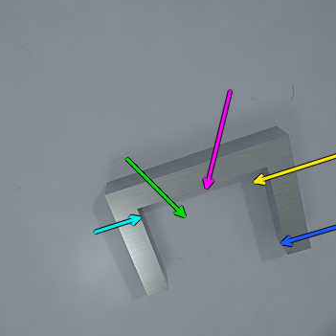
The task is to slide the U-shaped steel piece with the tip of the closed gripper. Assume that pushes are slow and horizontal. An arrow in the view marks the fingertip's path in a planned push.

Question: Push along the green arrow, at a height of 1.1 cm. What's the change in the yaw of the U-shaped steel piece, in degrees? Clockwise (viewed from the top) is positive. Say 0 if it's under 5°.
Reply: -23
